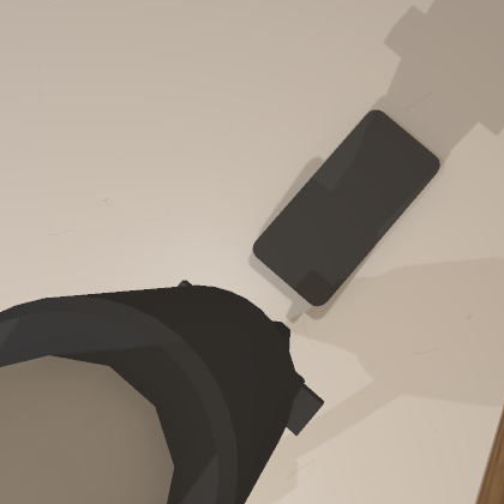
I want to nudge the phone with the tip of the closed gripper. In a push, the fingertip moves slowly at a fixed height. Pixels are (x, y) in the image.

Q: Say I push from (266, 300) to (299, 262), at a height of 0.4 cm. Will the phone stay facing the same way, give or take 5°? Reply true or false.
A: true
